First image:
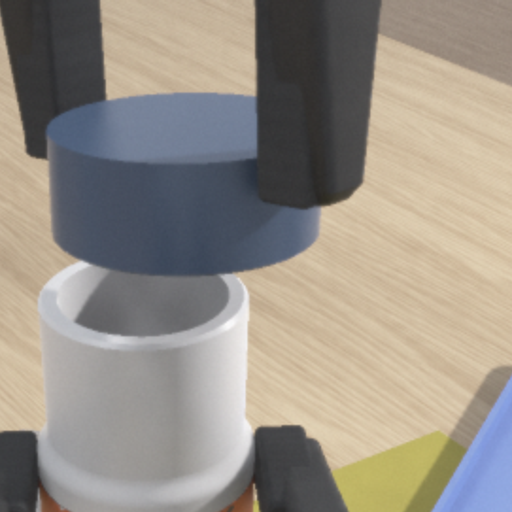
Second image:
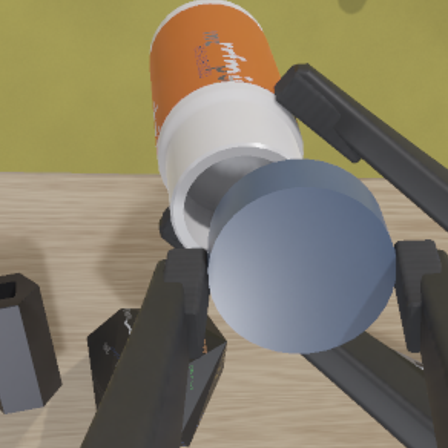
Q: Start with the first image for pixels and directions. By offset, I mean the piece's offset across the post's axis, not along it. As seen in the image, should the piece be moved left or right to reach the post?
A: Left
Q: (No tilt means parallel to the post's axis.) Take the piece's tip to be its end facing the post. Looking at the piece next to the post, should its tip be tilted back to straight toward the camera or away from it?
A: Its tip should be tilted back away from the camera.
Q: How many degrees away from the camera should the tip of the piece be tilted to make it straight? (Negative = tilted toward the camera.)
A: 6°
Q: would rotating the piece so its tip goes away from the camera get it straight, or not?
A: yes
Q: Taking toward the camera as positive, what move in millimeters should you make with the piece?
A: -6.5 mm
